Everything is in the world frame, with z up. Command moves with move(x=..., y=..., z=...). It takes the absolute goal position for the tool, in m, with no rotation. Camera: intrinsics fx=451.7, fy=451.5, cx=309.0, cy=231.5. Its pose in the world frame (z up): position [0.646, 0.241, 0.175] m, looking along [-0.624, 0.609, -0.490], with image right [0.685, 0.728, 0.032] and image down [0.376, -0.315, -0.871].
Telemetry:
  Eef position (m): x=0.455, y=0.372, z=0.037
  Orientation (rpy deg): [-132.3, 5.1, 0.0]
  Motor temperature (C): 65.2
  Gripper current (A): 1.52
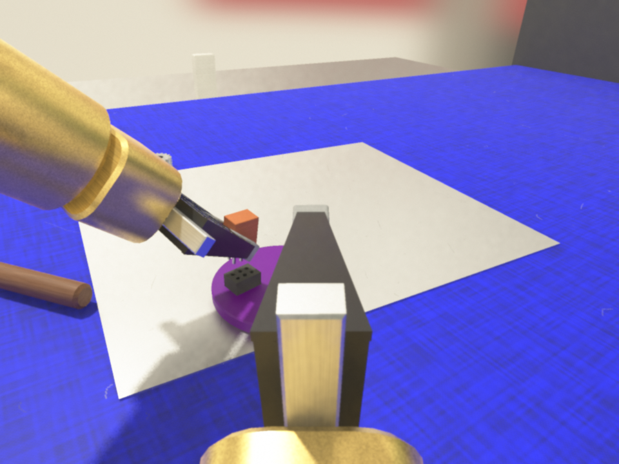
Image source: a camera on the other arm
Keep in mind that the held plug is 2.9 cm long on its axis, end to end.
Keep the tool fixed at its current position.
move(x=0.455, y=0.372, z=0.037)
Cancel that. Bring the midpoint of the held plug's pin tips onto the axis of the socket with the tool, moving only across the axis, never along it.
move(x=0.457, y=0.373, z=0.037)
